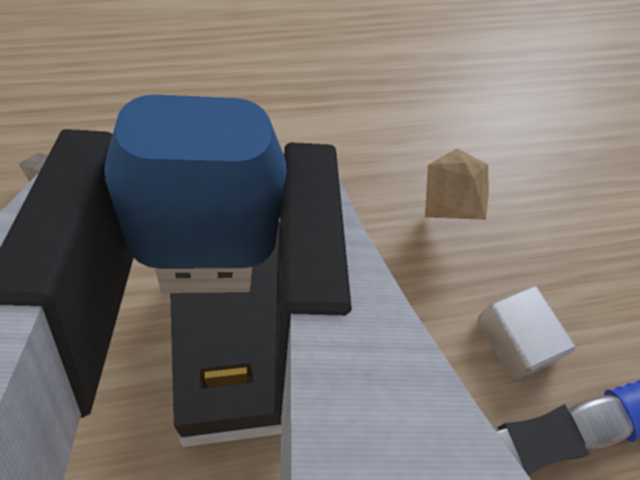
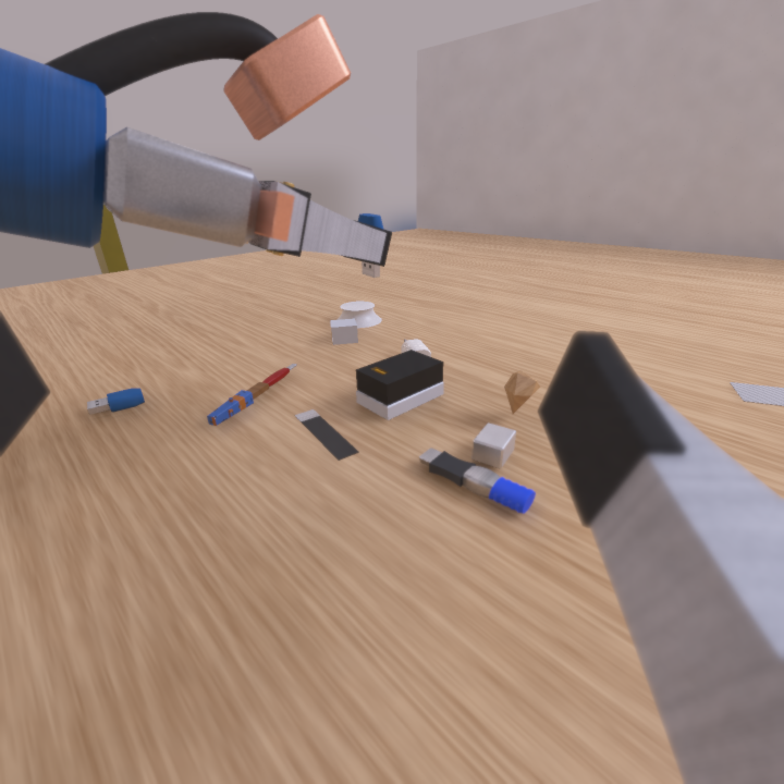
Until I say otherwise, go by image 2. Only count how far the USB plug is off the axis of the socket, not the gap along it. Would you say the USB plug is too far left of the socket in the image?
Yes

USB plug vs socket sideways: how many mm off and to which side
2.7 mm, left

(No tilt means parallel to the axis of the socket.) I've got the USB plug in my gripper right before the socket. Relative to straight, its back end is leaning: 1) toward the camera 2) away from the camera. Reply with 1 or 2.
1

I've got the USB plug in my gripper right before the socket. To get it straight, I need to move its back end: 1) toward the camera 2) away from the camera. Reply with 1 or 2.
2

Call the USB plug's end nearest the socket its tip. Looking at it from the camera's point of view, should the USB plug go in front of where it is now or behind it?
behind

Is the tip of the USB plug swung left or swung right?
It's swung left.

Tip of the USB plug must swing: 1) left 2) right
2

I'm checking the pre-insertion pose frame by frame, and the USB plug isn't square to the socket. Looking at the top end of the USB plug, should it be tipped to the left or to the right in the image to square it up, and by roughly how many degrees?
To the left, about 2°
